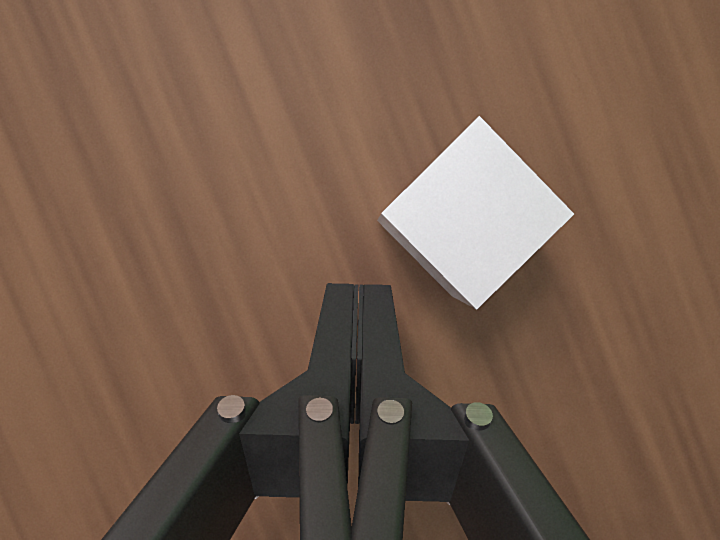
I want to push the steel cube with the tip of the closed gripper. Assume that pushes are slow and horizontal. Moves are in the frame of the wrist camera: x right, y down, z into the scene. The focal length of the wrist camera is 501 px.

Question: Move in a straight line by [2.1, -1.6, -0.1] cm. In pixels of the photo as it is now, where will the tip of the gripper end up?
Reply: [445, 254]

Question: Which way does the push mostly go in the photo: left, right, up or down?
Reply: right

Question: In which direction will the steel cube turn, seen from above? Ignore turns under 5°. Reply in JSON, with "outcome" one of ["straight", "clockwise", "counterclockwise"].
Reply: {"outcome": "counterclockwise"}

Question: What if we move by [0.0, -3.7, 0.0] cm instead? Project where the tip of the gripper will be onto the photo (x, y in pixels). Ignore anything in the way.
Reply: [357, 164]

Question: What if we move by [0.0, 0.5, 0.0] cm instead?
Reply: [358, 337]

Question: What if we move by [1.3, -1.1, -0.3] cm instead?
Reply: [414, 273]

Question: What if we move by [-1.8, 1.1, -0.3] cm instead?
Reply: [281, 364]
